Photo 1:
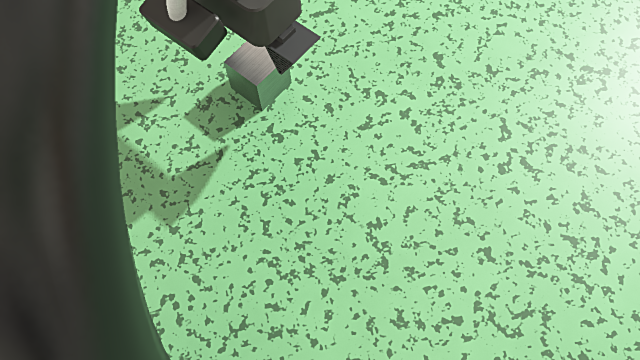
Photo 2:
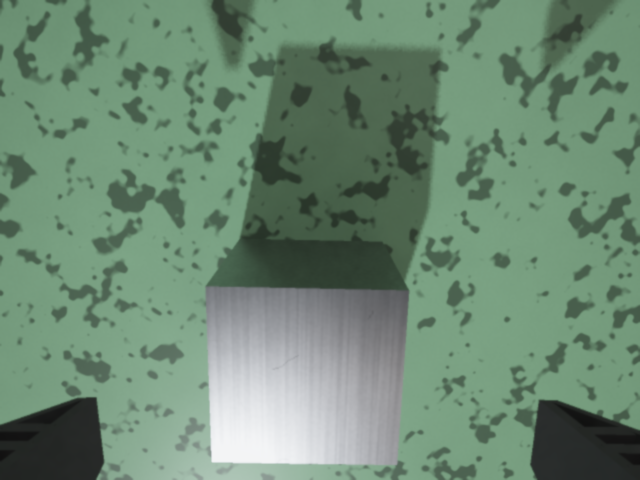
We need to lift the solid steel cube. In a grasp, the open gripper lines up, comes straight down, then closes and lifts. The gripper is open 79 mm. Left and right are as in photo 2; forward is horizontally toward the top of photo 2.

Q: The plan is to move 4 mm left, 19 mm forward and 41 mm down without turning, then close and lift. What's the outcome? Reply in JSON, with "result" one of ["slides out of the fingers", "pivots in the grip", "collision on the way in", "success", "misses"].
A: {"result": "success"}

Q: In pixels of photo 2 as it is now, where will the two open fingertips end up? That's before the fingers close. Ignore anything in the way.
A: [151, 263] and [457, 265]

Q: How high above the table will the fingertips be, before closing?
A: 19 mm

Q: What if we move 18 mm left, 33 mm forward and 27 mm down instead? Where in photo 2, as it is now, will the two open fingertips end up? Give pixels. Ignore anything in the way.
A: [59, 221] and [417, 224]
